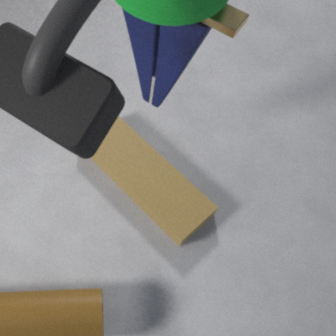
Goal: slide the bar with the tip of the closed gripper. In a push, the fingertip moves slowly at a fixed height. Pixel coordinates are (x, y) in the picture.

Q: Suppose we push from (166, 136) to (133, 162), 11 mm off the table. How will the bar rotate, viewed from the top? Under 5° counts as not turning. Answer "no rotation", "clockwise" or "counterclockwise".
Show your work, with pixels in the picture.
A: In the picture, it goes mostly left.
The center of mass is at (144, 175).
The push's line passes above the center of mass.
Pushing left, above the center of mass, turns it counterclockwise.
Answer: counterclockwise
